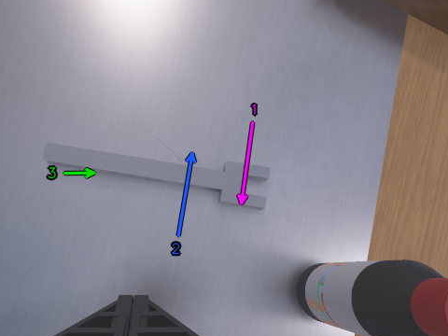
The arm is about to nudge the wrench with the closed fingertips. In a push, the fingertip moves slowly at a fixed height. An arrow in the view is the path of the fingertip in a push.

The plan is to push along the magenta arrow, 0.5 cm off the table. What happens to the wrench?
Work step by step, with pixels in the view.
The push goes from (252, 122) to (241, 203).
In the view, it goes mostly down.
The center of mass is at (163, 172).
The push's line passes right of the center of mass.
Pushing down, right of the center of mass, turns it clockwise.
Answer: It slides, and turns clockwise by about 20° (seen from above).
